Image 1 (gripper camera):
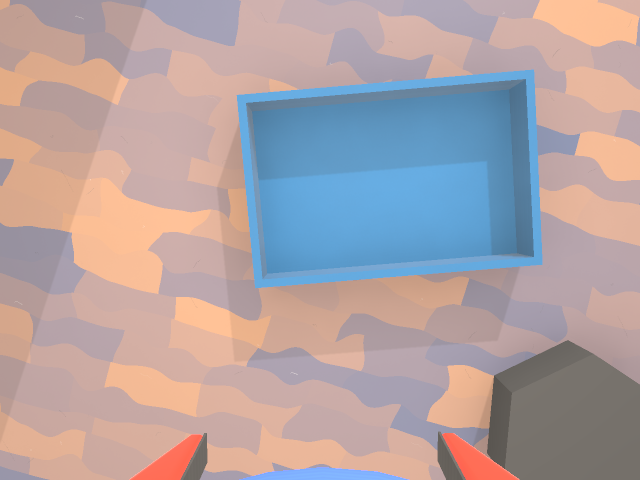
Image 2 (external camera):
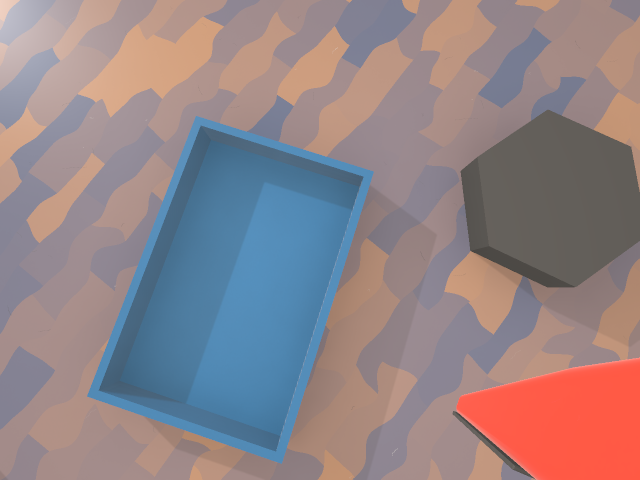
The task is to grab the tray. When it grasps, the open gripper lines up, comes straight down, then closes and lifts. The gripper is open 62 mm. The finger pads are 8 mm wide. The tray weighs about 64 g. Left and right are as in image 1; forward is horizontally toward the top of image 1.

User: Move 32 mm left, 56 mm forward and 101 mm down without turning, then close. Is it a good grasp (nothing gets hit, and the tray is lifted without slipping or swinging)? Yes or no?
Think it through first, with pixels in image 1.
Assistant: Open fingertips: (193, 224) and (319, 223)
Their height above the table: 15 mm
Way in: clear.
The fingers overlap it by 6 mm from their tips.
Width at the pads: 4 mm
Once gripped, the pads press on it head-on.
Weight: about 64 g
Center of mass: (387, 182), 69 mm horizontally from the middle of where it's gripped
The pads can hold that.
Answer: Yes

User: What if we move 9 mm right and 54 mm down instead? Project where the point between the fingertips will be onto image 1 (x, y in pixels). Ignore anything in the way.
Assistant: (343, 370)
